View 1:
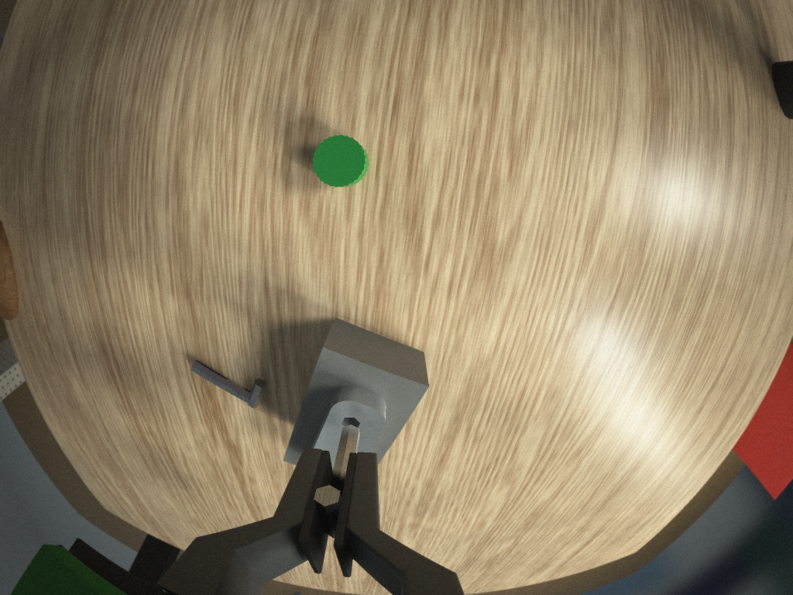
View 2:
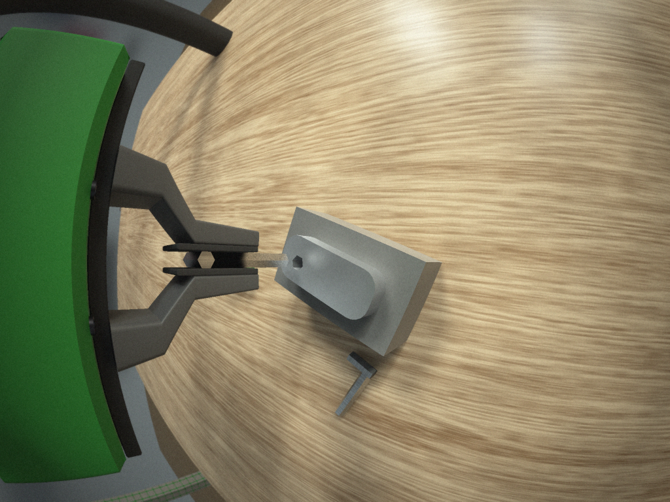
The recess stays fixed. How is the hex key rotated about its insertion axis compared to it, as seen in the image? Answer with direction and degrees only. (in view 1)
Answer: counterclockwise 23 degrees
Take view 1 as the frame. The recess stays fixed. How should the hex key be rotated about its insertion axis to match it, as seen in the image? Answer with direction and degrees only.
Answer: clockwise 23 degrees
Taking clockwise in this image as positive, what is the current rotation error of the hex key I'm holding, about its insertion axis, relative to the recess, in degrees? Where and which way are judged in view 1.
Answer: -23°
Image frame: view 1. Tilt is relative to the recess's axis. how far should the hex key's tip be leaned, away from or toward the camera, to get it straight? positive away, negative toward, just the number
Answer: -2°
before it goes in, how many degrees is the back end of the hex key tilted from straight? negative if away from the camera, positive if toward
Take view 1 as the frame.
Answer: +2°
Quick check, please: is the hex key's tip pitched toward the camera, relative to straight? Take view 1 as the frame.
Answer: No
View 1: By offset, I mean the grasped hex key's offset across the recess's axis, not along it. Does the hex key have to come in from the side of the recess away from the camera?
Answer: No
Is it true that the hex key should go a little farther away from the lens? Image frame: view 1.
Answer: Yes
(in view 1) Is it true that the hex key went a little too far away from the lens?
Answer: No
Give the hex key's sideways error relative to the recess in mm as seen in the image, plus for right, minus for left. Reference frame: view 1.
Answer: +0.7 mm
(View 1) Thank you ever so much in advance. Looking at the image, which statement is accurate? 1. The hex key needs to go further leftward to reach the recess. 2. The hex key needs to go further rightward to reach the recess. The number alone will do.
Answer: 1
